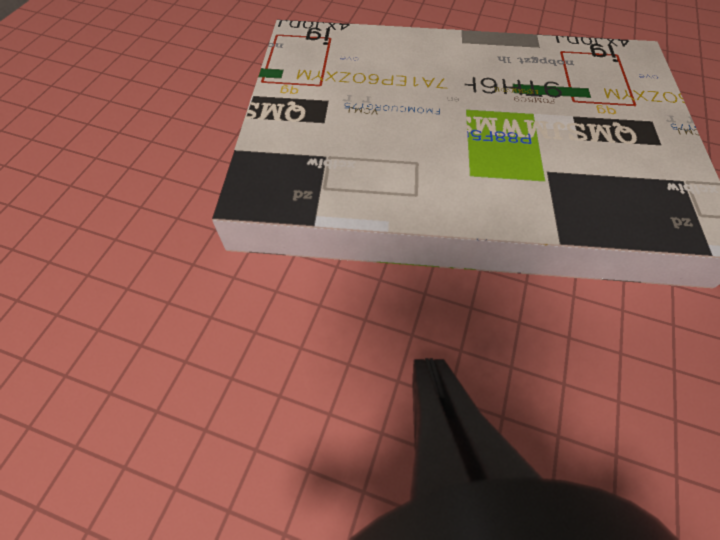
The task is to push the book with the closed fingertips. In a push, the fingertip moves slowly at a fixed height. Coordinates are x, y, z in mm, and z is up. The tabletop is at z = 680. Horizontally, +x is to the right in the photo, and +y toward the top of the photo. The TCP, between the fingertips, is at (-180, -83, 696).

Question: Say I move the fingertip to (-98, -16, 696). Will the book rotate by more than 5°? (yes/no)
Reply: yes
